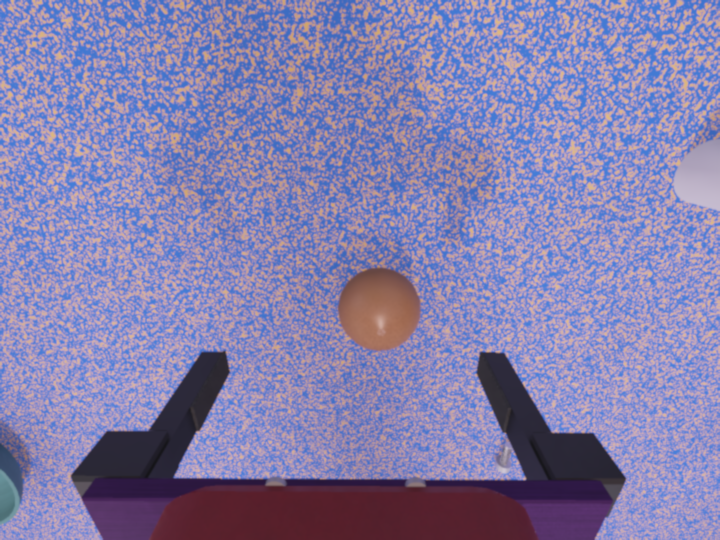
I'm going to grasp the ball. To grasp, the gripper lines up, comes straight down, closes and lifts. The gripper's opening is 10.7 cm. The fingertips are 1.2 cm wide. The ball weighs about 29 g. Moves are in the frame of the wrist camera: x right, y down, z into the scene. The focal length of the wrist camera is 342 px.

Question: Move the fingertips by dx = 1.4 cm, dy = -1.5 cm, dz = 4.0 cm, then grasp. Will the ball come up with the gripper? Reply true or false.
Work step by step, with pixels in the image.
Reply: Open fingertips: (282, 313) and (478, 314)
Their height above the table: 2.5 cm
Way in: clear.
The fingers overlap it by 2.0 cm from their tips.
Width at the pads: 4.4 cm
Once gripped, the pads press on it about 10° from head-on.
Weight: about 29 g
Center of mass: (379, 308), 0.2 cm horizontally from the middle of where it's gripped
The pads can hold that.
Answer: true

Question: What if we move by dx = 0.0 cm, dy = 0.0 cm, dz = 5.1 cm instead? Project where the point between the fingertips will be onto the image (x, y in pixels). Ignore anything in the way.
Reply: (354, 337)

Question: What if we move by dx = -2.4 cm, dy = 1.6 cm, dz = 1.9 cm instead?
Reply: (303, 384)

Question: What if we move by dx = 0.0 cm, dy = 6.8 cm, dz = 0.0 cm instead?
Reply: (352, 521)

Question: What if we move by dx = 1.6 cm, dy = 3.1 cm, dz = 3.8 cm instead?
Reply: (384, 399)

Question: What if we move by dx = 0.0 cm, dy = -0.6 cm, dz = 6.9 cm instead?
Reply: (355, 323)

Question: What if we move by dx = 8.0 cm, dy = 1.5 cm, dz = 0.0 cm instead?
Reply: (539, 397)

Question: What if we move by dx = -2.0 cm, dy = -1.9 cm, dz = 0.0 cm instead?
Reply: (305, 318)

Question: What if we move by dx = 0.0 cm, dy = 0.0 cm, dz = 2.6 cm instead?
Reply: (353, 348)
